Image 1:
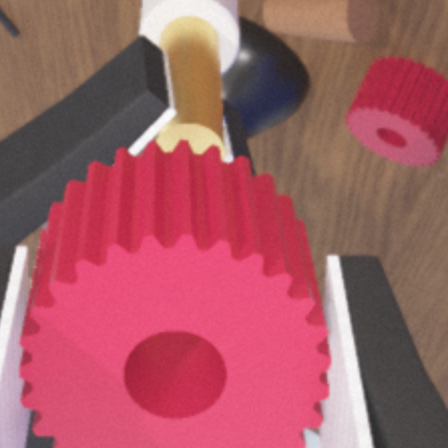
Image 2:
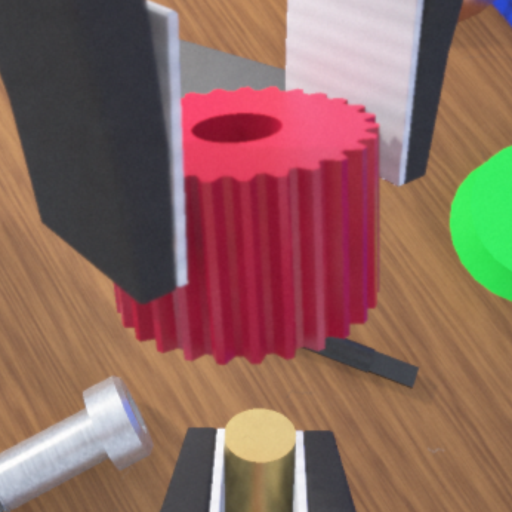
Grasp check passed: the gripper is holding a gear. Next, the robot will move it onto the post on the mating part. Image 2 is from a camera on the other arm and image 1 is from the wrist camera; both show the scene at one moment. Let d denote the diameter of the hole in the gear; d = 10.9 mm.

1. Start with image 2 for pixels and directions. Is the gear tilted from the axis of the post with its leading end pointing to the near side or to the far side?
Near side
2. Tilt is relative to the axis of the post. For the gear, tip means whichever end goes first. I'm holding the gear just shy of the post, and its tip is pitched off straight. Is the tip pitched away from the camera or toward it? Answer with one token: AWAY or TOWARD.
TOWARD
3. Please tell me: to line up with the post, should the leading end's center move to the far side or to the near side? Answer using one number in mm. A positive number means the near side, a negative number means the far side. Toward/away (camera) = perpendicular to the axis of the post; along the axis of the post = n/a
-0.4
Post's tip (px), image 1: (188, 154)
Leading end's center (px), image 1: (173, 262)
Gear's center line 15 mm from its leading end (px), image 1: (174, 336)
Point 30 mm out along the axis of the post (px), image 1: (188, 294)
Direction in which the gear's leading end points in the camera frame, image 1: [0.02, -0.28, 0.96]
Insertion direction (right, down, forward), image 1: [0.04, -0.39, 0.92]
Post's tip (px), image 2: (260, 434)
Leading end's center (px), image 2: (247, 289)
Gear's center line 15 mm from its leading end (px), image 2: (240, 180)
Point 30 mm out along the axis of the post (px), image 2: (263, 257)
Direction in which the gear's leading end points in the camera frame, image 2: [0.06, 0.92, 0.38]
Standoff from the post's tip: 25.4 mm
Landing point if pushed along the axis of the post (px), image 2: (246, 436)
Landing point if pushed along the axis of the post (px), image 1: (176, 148)
